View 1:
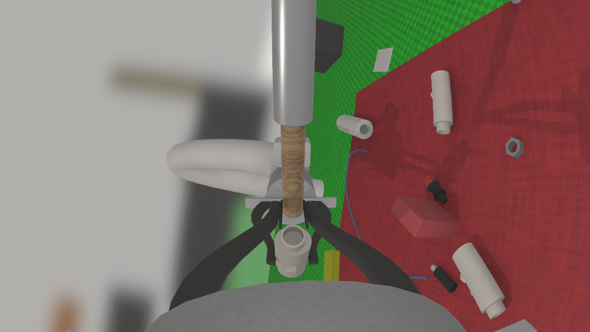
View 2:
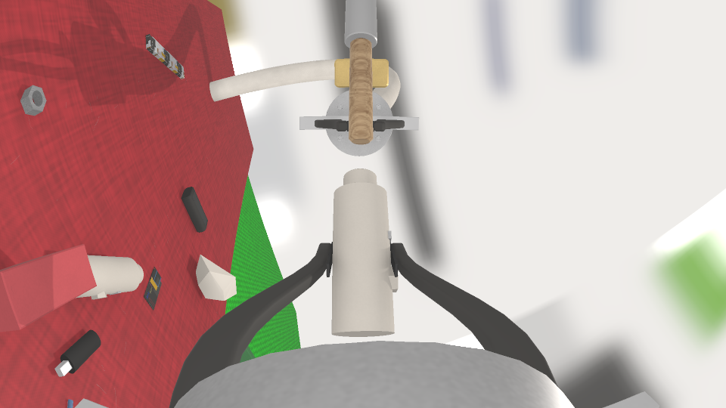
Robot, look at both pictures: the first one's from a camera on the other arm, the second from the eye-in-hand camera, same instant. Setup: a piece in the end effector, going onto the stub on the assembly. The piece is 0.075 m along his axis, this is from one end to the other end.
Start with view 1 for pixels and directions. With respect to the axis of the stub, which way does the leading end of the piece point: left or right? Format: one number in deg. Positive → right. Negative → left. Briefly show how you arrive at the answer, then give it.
Leading end at [293, 235]
50 mm back along its center line: [291, 258]
If it were straight, that would be at [293, 277]
The difference has a component of 1.2 px left
At about 1.26 px/mm, that's 1.2 / 1.26 = 1.0 mm
Its tail end leans asin(1.0 / 50) = 1° that way, so its leading end points right
So: +1

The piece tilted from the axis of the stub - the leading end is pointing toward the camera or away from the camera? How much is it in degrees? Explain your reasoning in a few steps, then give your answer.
Leading end at [293, 235]
50 mm back along its center line: [291, 258]
If it were straight, that would be at [293, 277]
The difference has a component of 17.2 px away from the camera
At about 1.0 px/mm, that's 17.2 / 1.0 = 17.2 mm
Its tail end leans asin(17.2 / 50) = 20° that way, so its leading end points toward the camera
So: Toward, 20°

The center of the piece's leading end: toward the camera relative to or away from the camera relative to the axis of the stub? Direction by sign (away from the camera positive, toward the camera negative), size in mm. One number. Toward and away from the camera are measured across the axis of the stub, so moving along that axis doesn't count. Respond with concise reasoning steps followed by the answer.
View 1: leading end at [293, 235], stub at [292, 213]
View 2: leading end at [360, 177], stub at [360, 141]
Let g be the gap along the axis, d the offset away from view 1's camera, and s the offset to the right in view 1
s ≈ 0.4 mm
In view 1 it looks 14.8 mm out along the axis: 0.73 g - 0.69 d = 14.8
In view 2 it looks 17.8 mm out along the axis: 0.94 g - 0.34 d = 17.8
Solving: g = 18.1 mm, d = -2.3 mm
So: -2.3

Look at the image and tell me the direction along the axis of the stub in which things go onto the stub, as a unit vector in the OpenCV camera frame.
[0.01, -0.83, -0.55]

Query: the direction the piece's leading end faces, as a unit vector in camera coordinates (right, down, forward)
[0.03, -0.59, -0.80]

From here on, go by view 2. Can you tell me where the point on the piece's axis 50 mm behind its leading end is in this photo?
[361, 275]

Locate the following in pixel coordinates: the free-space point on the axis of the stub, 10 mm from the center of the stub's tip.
[360, 160]

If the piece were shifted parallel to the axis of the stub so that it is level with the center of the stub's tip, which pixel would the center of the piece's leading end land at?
[360, 143]

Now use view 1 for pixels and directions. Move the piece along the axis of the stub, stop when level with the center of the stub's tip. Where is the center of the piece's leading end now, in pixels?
[293, 215]

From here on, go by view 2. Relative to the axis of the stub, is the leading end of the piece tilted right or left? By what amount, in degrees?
Left, 1°
